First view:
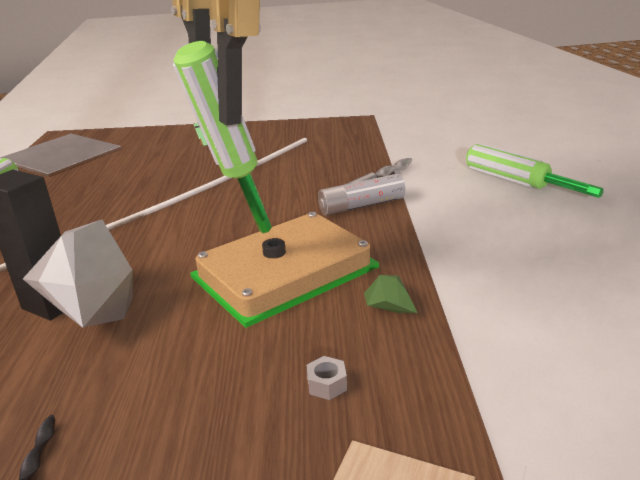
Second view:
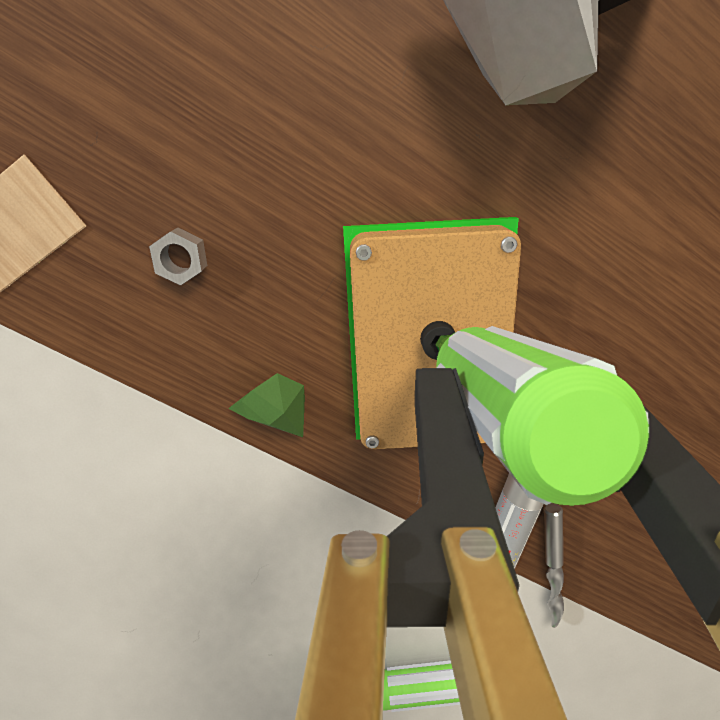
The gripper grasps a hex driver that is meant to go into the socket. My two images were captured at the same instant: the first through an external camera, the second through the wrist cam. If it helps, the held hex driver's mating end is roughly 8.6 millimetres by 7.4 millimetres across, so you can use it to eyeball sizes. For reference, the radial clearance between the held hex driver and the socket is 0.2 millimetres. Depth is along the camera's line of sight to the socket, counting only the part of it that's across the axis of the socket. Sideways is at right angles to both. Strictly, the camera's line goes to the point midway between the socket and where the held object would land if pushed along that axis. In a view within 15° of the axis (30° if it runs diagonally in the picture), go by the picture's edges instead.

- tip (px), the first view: [265, 229]
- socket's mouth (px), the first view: [273, 243]
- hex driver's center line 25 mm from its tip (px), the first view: [253, 199]
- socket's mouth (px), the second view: [440, 344]
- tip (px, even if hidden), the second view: [446, 344]
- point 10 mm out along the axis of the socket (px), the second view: [445, 353]
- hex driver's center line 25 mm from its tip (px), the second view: [458, 353]
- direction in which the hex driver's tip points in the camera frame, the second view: [0.01, -0.15, 0.99]
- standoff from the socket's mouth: 11.7 mm
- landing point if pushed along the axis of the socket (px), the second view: [440, 333]
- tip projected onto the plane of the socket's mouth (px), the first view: [267, 245]
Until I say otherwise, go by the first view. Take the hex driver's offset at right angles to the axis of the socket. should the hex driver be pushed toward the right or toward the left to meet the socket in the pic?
toward the right
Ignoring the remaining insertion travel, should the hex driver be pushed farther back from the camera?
Yes.
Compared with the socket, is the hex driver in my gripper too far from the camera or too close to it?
It's too close to the camera.
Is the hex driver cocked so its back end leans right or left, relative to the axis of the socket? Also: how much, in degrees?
13.3° left
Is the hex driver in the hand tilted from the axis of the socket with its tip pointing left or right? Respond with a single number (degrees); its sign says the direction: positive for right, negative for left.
13.3
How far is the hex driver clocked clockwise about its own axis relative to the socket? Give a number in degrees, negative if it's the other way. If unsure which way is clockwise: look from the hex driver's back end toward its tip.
2.2
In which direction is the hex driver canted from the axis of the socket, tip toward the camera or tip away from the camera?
away
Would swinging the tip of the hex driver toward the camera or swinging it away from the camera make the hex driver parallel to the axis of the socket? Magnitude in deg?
9.3° toward
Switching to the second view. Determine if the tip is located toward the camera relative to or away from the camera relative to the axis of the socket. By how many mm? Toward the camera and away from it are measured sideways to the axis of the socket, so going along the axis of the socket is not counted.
4.3 mm toward
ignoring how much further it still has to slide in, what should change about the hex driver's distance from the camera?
make it farther
